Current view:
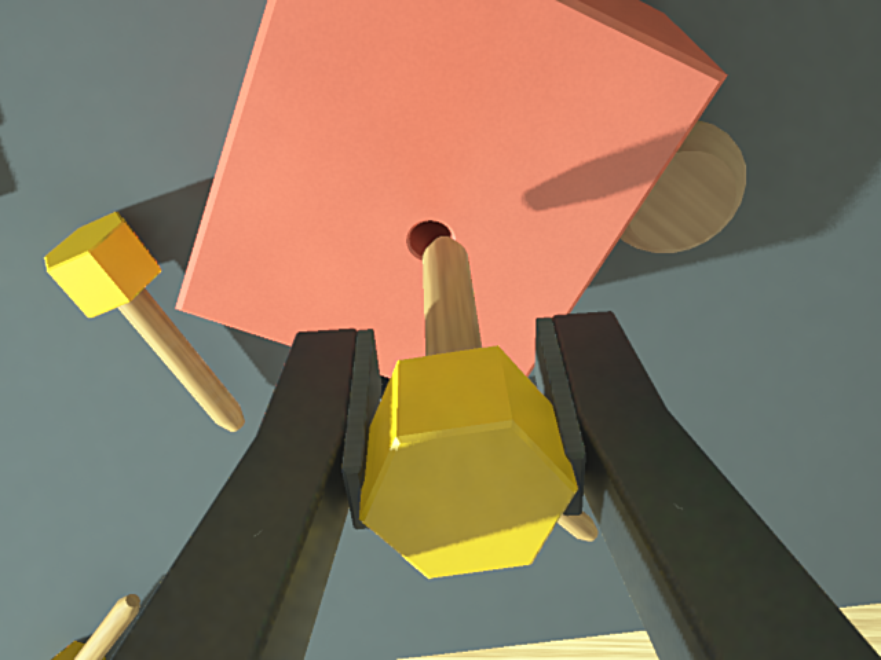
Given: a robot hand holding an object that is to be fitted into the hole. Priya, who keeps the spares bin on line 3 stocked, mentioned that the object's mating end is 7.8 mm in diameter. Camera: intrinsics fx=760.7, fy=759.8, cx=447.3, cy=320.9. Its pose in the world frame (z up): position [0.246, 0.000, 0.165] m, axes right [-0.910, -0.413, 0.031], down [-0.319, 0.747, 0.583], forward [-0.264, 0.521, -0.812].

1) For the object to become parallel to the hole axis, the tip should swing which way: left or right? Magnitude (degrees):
right, 1°
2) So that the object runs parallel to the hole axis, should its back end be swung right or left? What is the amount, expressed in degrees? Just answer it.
left, 1°
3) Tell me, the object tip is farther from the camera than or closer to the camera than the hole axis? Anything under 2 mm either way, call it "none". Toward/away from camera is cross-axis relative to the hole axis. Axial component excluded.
closer
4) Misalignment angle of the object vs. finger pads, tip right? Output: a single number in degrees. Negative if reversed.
-1
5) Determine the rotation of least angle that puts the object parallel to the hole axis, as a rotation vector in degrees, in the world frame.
[-6, -2, 0]
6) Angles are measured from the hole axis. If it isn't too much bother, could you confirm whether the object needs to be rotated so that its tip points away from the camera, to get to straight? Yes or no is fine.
No
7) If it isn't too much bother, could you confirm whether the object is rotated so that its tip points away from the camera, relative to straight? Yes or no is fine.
Yes
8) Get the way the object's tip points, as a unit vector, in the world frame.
[-0.04, 0.11, -0.99]
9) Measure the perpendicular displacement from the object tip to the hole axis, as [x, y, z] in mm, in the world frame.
[0.9, 3.6, 0.0]
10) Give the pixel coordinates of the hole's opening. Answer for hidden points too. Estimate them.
(430, 240)
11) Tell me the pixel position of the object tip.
(444, 249)
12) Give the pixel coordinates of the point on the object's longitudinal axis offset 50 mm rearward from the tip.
(460, 421)
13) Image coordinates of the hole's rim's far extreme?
(431, 259)
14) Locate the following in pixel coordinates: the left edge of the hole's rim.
(409, 241)
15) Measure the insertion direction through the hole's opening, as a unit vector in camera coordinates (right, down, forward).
[-0.03, -0.58, 0.81]
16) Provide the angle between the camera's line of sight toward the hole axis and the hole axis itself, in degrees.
30°
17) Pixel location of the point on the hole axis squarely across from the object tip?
(431, 263)
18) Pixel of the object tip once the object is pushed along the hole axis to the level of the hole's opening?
(443, 226)
